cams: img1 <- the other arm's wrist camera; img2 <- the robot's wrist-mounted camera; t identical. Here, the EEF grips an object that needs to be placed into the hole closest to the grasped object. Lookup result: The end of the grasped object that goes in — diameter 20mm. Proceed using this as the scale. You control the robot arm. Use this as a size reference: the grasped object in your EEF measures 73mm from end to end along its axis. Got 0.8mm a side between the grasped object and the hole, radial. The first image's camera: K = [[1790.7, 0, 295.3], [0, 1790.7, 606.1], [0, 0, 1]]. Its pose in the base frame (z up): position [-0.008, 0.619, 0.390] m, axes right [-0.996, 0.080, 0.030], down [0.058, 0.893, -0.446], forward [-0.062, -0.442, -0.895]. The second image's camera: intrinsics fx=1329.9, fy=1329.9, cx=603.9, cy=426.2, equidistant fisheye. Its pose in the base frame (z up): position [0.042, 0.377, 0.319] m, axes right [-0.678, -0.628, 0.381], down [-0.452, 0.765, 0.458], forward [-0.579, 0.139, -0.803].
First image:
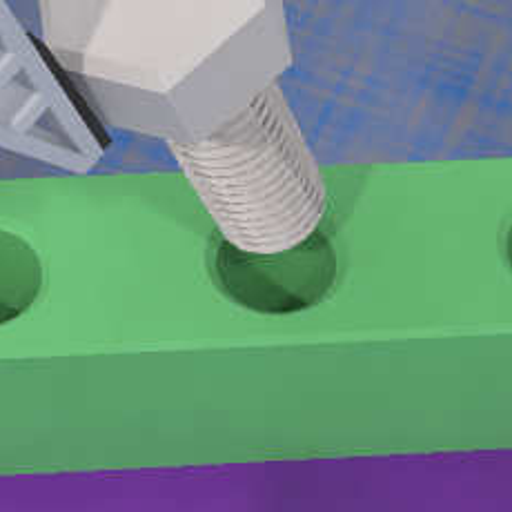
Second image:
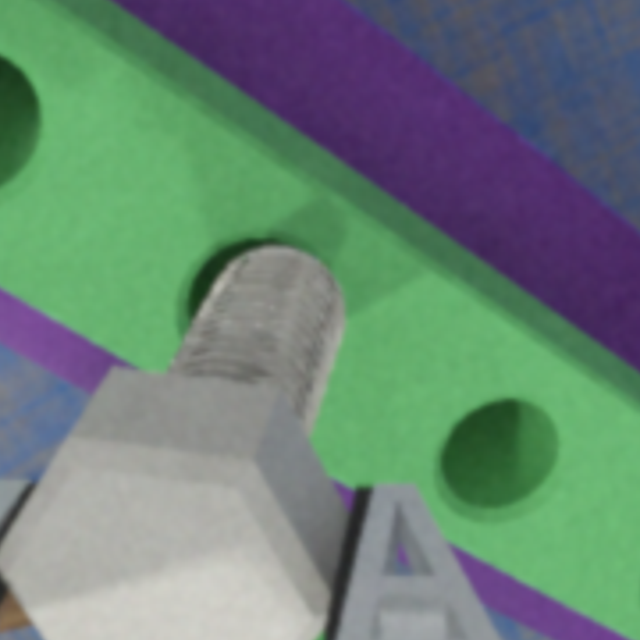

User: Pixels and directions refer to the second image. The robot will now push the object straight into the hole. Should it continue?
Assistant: Not yet. Tilt the object's rear end 19 degrees right and 7 degrees farther from the camera, pivoting on its tip. Shift the object 3.2 mm left and 2.9 mm farther from the camera. Then slide it straight in.
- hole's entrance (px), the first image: [276, 256]
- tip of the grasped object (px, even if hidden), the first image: [271, 203]
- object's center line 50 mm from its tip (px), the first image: [190, 56]
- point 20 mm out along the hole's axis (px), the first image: [279, 182]
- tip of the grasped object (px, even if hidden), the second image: [280, 307]
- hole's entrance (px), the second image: [257, 308]
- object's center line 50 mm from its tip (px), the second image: [204, 480]
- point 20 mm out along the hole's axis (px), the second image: [280, 363]
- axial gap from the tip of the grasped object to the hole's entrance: 9.2 mm
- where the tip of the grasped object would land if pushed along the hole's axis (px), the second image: [270, 284]
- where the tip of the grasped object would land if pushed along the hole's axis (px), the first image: [270, 237]
